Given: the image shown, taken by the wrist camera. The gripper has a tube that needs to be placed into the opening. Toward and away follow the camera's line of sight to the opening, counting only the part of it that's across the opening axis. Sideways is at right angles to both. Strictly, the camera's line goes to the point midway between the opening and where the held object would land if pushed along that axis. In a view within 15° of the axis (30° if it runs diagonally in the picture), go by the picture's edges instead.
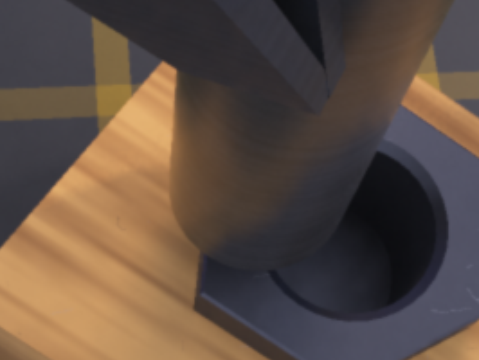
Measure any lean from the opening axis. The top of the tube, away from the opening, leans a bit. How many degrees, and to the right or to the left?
2° to the left
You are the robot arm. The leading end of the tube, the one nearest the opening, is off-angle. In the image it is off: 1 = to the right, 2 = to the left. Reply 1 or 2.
1
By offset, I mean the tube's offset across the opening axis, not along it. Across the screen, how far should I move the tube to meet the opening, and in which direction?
12.9 mm to the right
